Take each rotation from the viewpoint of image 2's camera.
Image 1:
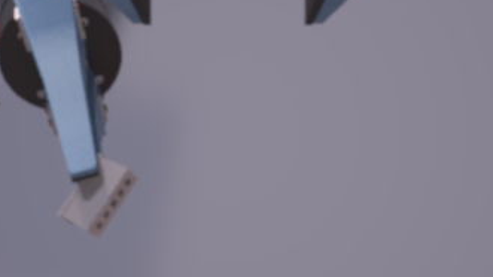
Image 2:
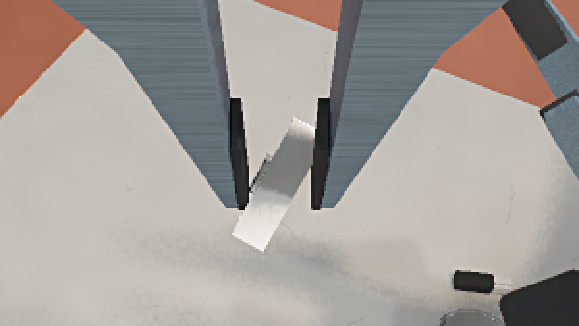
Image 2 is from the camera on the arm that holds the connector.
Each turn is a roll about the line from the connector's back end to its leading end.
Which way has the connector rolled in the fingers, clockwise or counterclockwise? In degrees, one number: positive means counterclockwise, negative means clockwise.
-29

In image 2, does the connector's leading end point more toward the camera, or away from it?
Away
